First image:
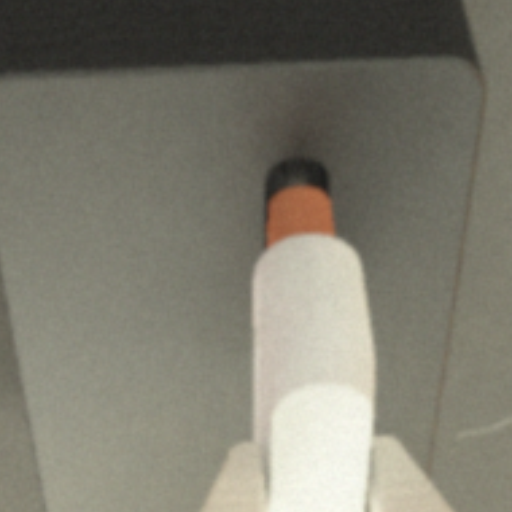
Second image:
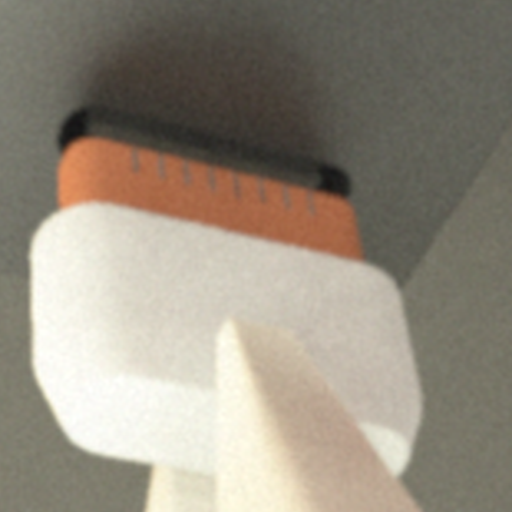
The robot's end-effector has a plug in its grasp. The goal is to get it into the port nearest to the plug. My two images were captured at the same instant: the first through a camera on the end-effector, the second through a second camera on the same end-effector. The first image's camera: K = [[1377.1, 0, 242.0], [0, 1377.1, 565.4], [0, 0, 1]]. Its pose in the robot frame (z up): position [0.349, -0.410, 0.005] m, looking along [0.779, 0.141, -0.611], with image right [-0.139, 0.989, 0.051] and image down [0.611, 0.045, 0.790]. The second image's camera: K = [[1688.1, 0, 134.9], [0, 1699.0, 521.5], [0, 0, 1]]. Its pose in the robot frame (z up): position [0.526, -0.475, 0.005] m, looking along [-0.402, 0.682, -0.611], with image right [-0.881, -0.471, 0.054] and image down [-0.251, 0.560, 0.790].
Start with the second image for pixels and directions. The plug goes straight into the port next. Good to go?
Yes. It's lined up and straight, so slide it straight in.
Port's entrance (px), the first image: (294, 265)
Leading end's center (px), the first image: (296, 291)
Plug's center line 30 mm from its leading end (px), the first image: (316, 474)
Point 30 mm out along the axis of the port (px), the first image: (314, 442)
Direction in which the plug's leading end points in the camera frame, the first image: [-0.05, -0.79, 0.61]
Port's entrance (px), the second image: (207, 165)
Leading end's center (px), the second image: (209, 194)
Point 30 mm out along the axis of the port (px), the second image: (233, 382)
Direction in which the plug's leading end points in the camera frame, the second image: [-0.06, -0.79, 0.61]
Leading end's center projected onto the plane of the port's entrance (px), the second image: (205, 163)
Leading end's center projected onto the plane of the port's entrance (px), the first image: (294, 266)
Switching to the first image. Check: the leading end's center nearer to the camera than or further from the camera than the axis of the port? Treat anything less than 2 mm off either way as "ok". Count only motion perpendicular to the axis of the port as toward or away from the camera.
ok
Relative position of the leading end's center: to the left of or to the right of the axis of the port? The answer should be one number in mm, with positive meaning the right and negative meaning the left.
-0.1
